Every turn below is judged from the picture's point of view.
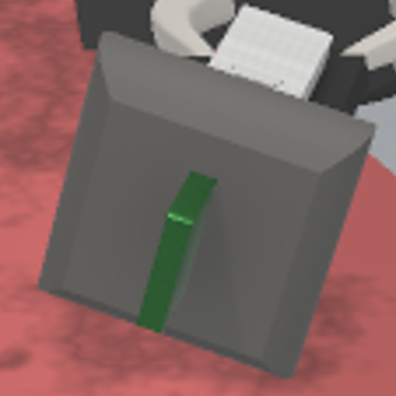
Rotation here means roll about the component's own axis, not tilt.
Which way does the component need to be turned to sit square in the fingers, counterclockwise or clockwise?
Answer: Counterclockwise
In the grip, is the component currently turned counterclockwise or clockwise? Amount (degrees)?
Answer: 21° clockwise
